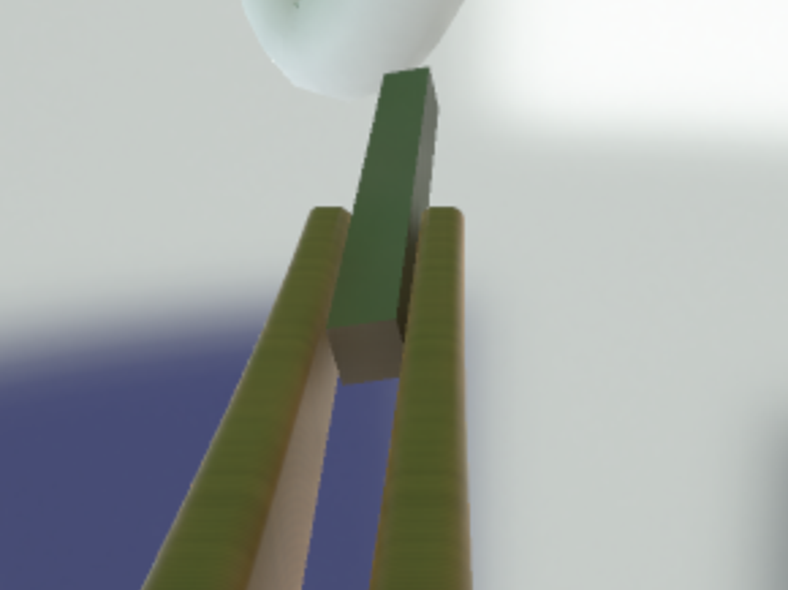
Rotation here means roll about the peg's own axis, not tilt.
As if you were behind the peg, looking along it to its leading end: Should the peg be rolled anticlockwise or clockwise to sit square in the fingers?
Clockwise

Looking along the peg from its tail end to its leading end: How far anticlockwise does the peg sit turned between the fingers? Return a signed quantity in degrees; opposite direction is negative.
9.9

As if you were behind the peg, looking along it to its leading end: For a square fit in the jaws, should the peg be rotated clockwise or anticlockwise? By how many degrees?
9.9° clockwise
